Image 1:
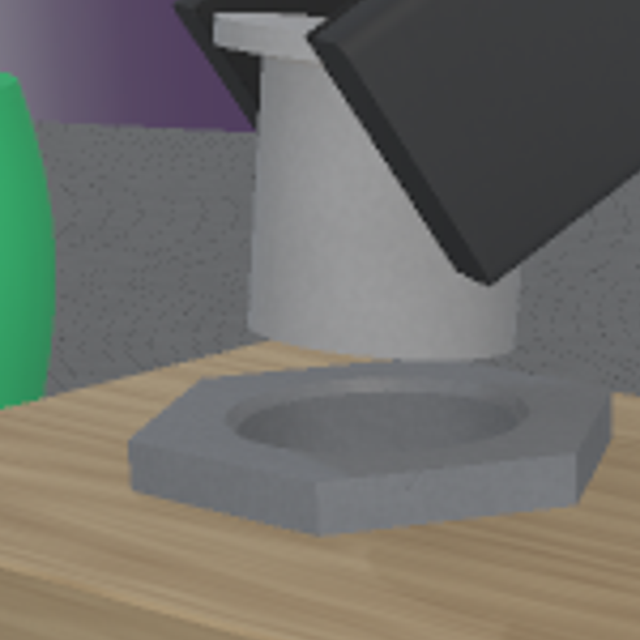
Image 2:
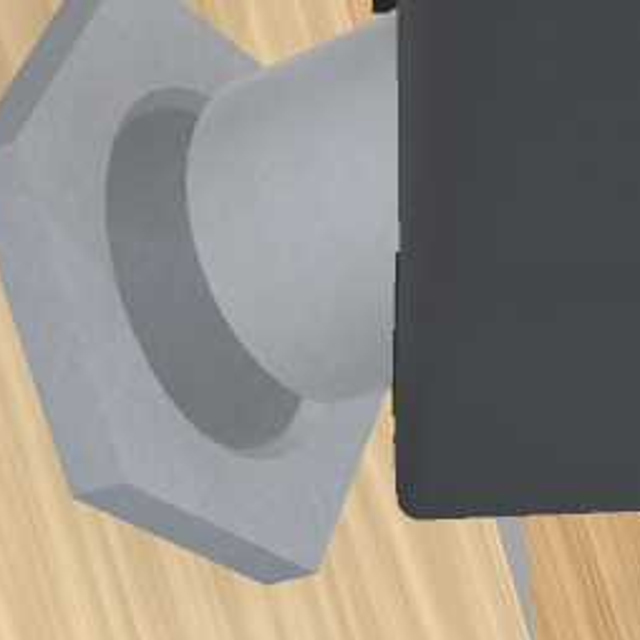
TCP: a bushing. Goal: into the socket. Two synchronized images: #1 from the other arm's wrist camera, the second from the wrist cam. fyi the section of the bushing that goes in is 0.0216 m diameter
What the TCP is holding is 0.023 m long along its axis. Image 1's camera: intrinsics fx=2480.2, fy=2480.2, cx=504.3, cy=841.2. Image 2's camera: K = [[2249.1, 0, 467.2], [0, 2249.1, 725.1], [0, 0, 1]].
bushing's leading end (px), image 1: (381, 334)
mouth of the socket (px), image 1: (377, 413)
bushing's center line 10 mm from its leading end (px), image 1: (390, 208)
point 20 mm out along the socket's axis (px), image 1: (367, 163)
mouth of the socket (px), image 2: (225, 274)
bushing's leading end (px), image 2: (302, 241)
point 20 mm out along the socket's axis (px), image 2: (487, 192)
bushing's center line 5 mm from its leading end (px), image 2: (361, 218)
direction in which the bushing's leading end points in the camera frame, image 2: [-0.80, 0.17, 0.58]
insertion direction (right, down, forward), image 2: [-0.87, 0.16, 0.47]
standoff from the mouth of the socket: 0.65 cm
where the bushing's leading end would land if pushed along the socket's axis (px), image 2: (220, 267)
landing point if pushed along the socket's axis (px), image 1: (384, 413)

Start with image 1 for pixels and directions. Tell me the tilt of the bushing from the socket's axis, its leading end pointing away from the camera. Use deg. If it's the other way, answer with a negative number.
-3

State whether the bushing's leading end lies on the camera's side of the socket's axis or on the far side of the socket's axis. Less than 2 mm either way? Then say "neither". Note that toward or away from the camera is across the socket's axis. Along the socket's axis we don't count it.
neither

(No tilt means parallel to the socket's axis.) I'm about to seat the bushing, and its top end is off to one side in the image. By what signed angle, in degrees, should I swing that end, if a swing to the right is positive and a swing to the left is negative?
-6°

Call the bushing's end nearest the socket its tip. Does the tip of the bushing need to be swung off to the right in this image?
Yes.
